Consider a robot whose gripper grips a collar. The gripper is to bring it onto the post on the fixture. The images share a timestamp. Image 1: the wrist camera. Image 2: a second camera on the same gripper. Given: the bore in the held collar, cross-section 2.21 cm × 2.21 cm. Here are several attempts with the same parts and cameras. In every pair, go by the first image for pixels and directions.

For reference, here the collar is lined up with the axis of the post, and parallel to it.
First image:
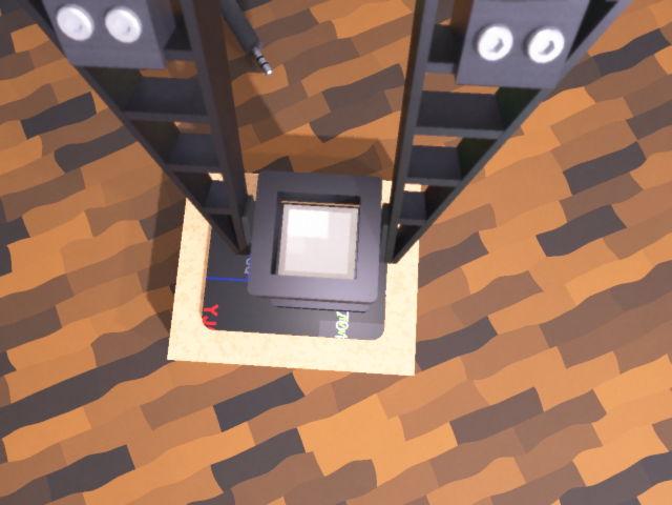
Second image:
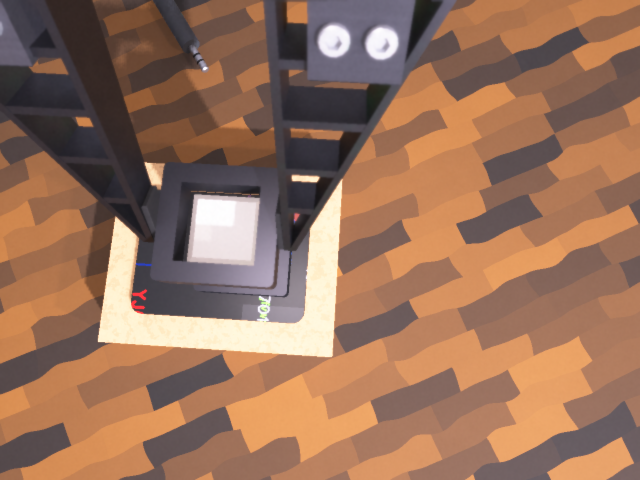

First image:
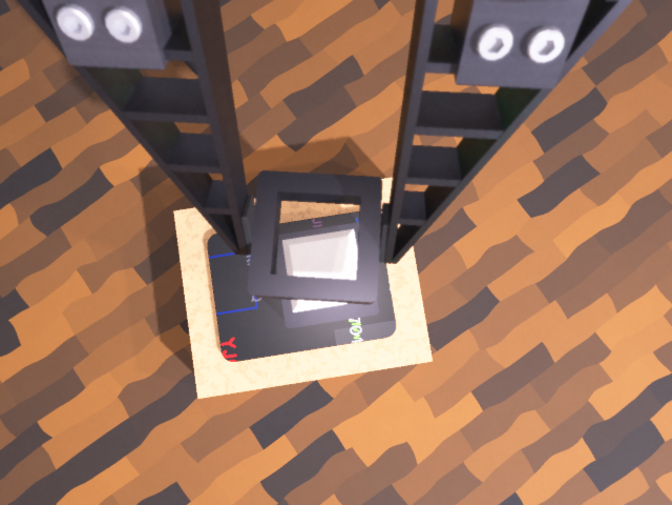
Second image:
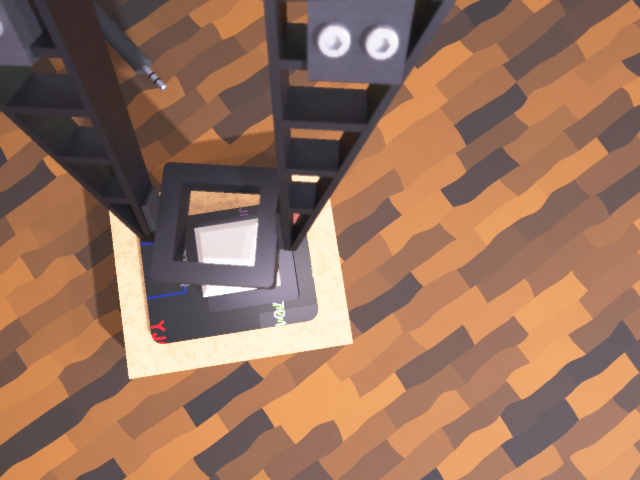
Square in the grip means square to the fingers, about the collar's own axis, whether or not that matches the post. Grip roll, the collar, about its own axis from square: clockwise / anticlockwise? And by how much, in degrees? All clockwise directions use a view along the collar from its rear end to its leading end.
0 degrees
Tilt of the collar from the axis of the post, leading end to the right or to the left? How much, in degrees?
right, 1 degree
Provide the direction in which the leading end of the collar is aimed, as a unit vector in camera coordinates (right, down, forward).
[0.02, 0.17, 0.98]

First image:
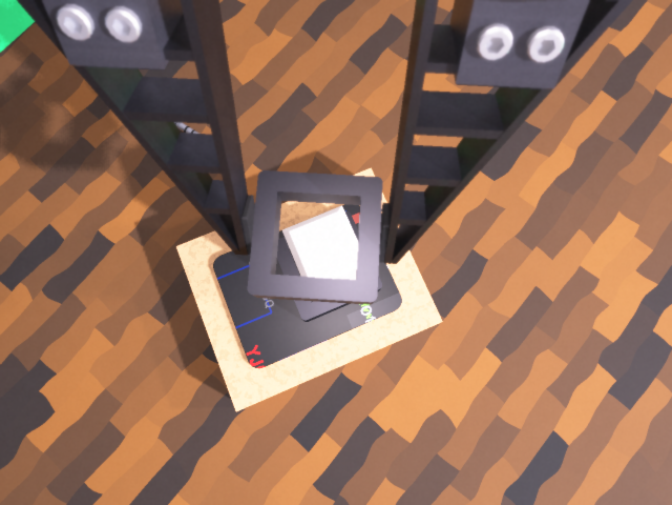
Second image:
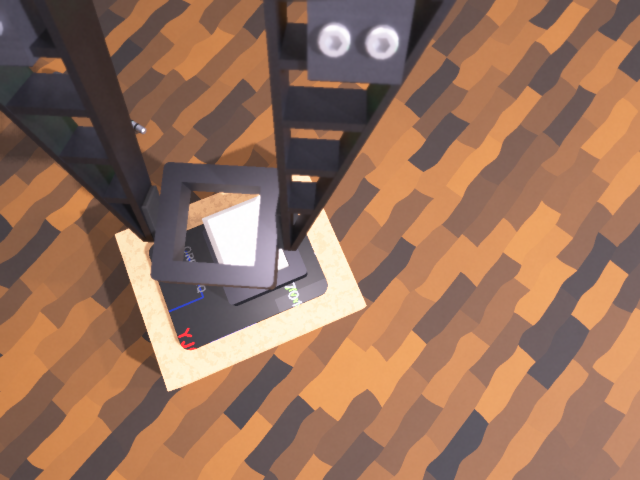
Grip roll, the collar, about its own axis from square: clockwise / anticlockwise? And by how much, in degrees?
0 degrees
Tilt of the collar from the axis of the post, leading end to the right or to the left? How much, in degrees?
right, 1 degree
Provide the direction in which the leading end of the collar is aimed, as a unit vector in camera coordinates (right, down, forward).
[0.02, 0.17, 0.98]

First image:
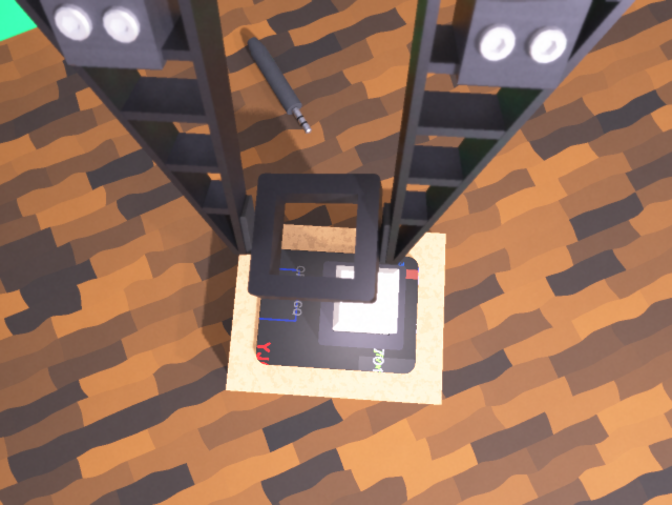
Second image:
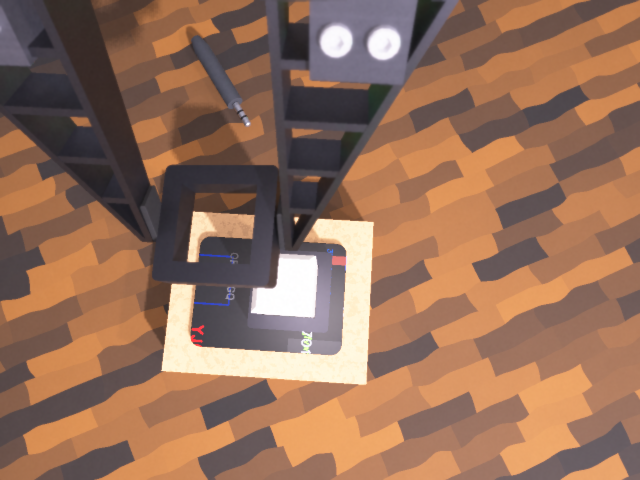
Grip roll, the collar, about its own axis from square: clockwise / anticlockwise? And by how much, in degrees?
0 degrees
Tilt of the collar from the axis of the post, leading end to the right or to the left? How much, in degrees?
right, 9 degrees
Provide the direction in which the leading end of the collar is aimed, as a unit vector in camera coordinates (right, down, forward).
[0.17, 0.19, 0.97]
